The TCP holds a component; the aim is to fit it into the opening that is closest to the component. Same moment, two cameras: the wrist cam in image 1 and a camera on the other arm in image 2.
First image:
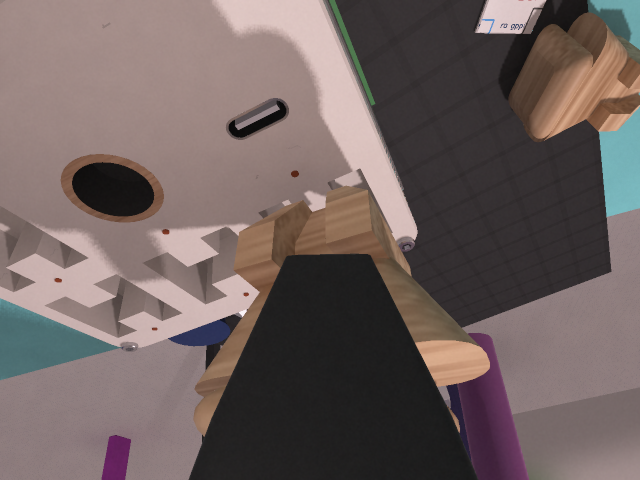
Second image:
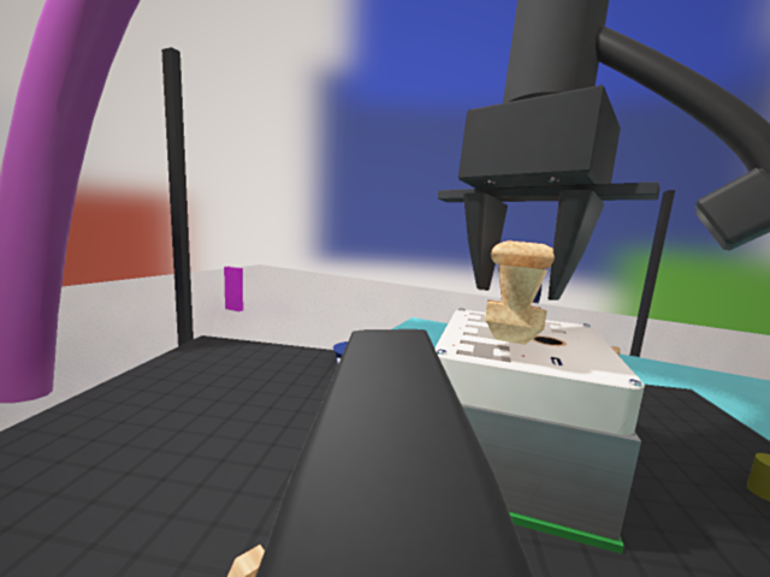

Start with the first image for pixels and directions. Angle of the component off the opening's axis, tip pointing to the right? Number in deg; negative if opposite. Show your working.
Tip at (329, 215)
10 mm back along its center line: (329, 246)
If it were straight, that would be at (335, 245)
The difference has a component of 5.6 px to the left
At about 4.09 px/mm, that's 5.6 / 4.09 = 1.4 mm
Its back end leans asin(1.4 / 10) = 8° that way, so its tip points to the right
Answer: +8
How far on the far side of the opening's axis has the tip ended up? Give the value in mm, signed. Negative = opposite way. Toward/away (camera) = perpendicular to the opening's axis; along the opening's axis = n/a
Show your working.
The first image: tip at (329, 215), opening at (329, 223)
The second image: tip at (509, 340), opening at (483, 350)
Let g be the gap along the axis, d the offset away from the first image's camera, and s the offset to the right in the first image
s ≈ 0.2 mm
In the first image it looks -2.0 mm out along the axis: 0.76 g + 0.65 d = -2.0
In the second image it looks 13.9 mm across the axis (right is positive): -0.96 d - 0.28 s = 13.9
Solving: g = 9.8 mm, d = -14.5 mm
Answer: -14.5
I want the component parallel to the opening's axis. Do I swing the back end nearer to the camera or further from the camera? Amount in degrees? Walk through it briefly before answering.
Tip at (329, 215)
10 mm back along its center line: (329, 246)
If it were straight, that would be at (335, 245)
The difference has a component of 0.3 px further from the camera
At about 2.49 px/mm, that's 0.3 / 2.49 = 0.1 mm
Its back end leans asin(0.1 / 10) = 1° that way, so its tip points nearer to the camera
Answer: nearer, 1°
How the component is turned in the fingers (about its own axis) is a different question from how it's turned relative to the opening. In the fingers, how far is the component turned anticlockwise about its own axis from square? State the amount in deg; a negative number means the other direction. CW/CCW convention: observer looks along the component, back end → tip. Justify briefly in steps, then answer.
Across its tip, its midline runs from (301, 224) to (358, 206)
Square in the fingers, that would run from (297, 216) to (360, 215)
So it's rolled about 24° anticlockwise
Answer: +24
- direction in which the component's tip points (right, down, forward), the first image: [0.00, -0.80, 0.60]
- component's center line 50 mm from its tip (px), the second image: (522, 256)
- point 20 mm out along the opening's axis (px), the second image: (487, 319)
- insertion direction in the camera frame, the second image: [-0.06, 0.98, 0.21]
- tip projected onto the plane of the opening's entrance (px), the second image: (507, 355)
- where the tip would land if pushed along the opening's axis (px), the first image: (323, 189)
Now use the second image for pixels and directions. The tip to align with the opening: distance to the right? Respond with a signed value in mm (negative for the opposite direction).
-14.0
